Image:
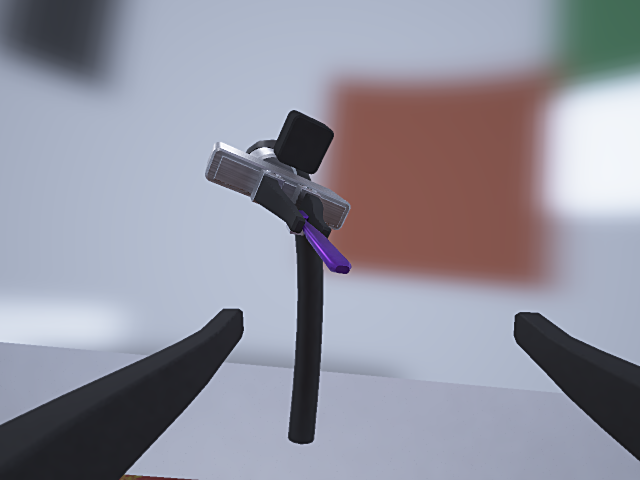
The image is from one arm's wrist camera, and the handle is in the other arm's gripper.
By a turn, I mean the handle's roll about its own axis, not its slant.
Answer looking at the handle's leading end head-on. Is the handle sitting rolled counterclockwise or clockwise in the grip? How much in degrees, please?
13 deg counterclockwise
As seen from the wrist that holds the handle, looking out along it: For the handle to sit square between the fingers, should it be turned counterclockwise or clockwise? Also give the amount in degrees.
13 deg counterclockwise
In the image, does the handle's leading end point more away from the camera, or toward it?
Toward
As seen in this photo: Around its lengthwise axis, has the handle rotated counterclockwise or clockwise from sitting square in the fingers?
Counterclockwise
